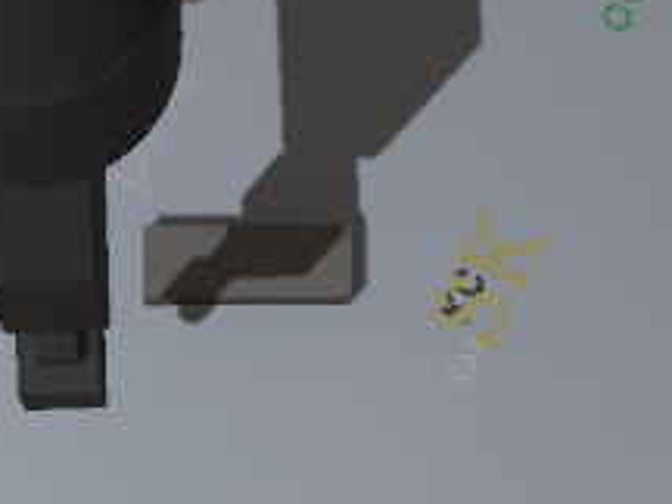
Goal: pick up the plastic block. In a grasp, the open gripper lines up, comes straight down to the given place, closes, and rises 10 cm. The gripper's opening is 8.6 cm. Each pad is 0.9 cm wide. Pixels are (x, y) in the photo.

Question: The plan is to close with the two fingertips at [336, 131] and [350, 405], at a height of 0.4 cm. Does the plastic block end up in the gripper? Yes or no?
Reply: Yes
